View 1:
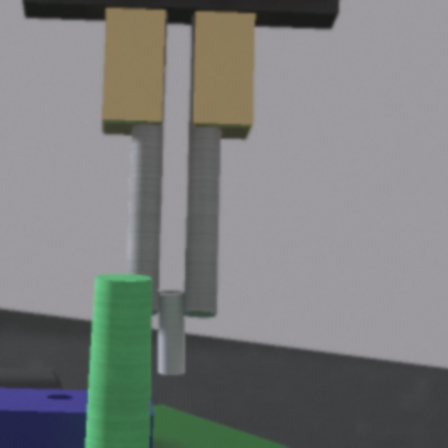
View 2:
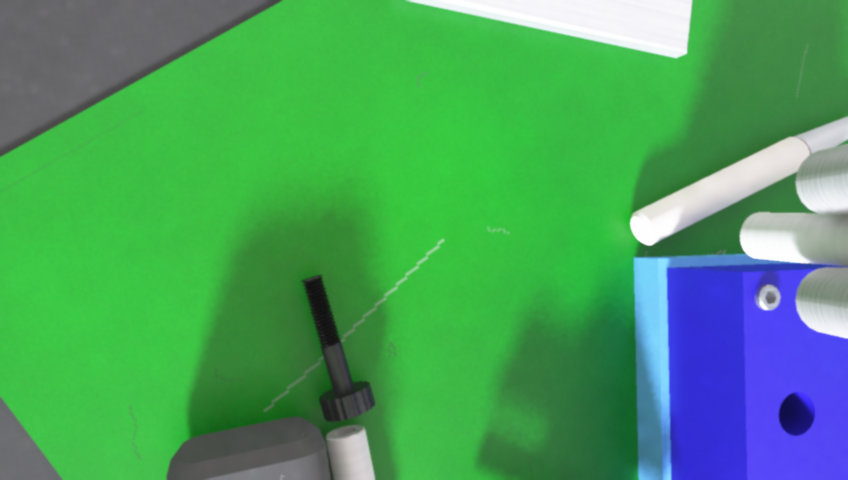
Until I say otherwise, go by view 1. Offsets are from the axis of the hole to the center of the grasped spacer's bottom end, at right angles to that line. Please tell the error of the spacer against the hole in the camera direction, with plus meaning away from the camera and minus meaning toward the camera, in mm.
+16 mm

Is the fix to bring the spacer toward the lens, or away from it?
Toward the lens, 16 mm.

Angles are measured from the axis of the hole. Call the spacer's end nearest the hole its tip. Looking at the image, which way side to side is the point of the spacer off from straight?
Right

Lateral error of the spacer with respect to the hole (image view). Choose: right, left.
Right

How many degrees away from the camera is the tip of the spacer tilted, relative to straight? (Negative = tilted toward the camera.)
2°

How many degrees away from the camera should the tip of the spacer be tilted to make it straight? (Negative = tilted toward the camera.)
-2°
